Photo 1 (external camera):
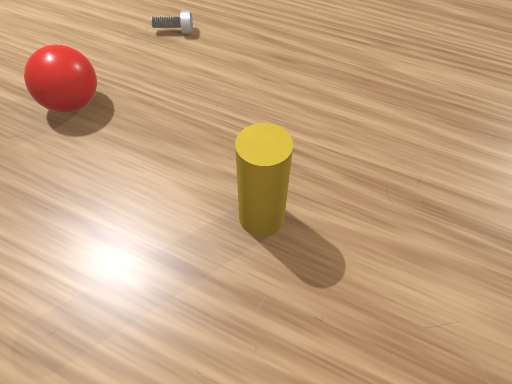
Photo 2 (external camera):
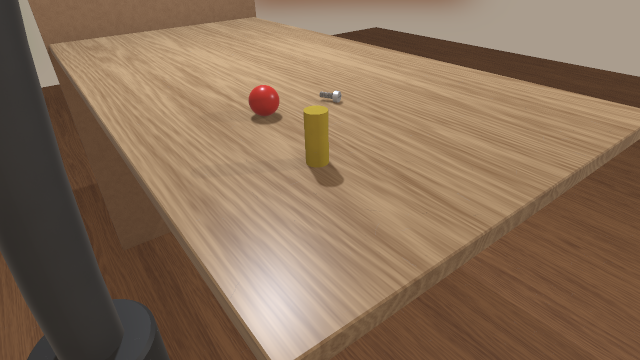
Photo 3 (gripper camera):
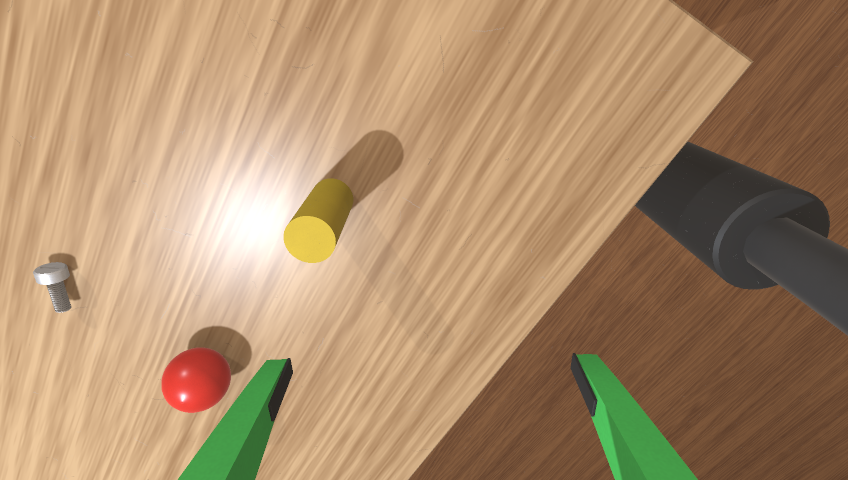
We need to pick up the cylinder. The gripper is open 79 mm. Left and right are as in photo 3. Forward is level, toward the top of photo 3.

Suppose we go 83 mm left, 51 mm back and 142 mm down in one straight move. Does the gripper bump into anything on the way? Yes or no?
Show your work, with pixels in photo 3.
Path of the gripper's tip: (431, 362) to (294, 273)
Height above the table: 245 mm to 102 mm
Nothing is in the way.
Answer: No
